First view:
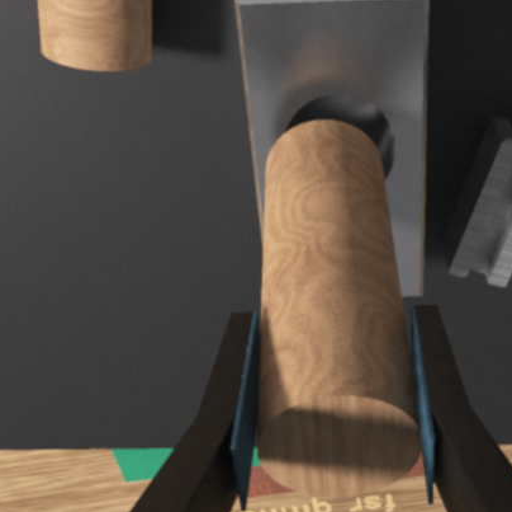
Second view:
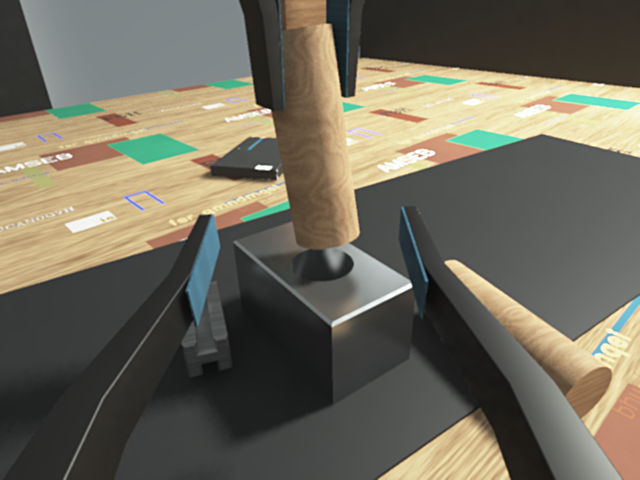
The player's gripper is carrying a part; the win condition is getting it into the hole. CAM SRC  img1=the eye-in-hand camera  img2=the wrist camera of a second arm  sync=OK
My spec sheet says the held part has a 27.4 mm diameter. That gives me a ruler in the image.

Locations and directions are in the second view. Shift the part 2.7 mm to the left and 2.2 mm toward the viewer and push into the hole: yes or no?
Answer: No. Swing the part's back end 8° to the right and 7° toward the viewer, pivoting on its tip. Then make that move, and guide it straight in.
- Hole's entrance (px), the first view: (339, 150)
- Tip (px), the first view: (324, 172)
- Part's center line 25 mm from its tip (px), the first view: (328, 239)
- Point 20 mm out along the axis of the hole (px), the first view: (339, 184)
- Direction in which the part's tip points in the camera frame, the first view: [-0.06, -0.73, 0.69]
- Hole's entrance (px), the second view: (322, 263)
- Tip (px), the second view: (327, 236)
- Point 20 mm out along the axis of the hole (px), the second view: (321, 222)
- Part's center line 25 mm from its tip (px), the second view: (318, 179)
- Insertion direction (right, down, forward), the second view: [0.02, 0.87, 0.49]
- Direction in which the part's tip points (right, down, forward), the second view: [0.16, 0.92, 0.37]
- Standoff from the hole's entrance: 12.4 mm
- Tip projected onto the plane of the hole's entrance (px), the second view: (328, 260)
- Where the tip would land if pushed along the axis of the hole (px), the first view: (325, 152)
